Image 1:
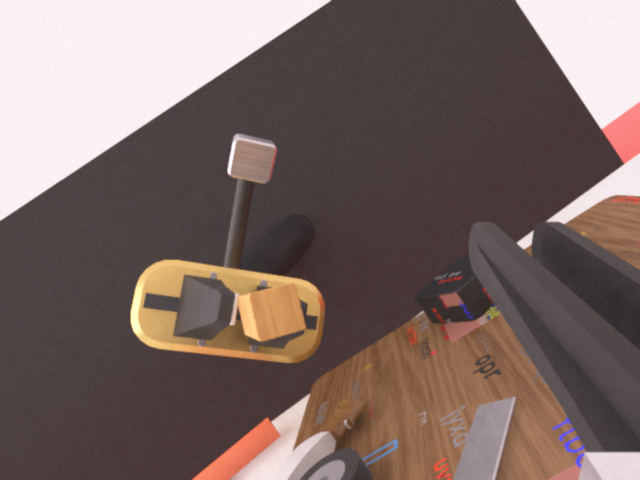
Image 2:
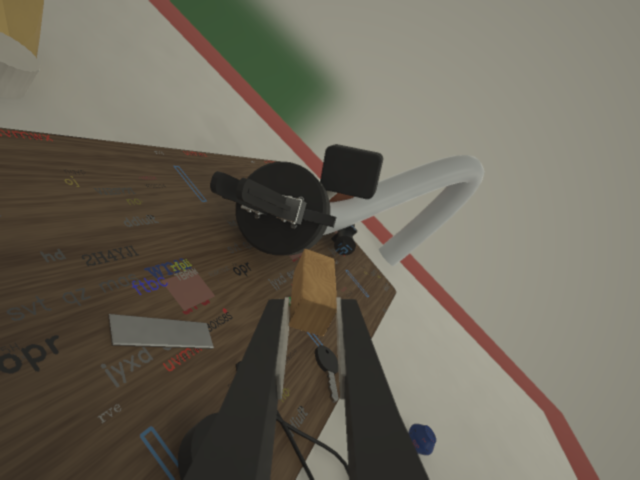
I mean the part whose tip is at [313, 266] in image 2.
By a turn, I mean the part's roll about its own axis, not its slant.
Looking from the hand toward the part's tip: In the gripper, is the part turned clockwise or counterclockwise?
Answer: Clockwise

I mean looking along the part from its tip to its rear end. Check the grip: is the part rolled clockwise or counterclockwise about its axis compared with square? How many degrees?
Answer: Counterclockwise, 22.2 degrees

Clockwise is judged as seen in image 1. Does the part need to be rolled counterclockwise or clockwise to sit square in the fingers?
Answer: Clockwise

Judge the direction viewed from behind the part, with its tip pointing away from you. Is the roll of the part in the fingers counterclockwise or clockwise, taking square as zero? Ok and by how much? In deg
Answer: Clockwise, 22.2 degrees
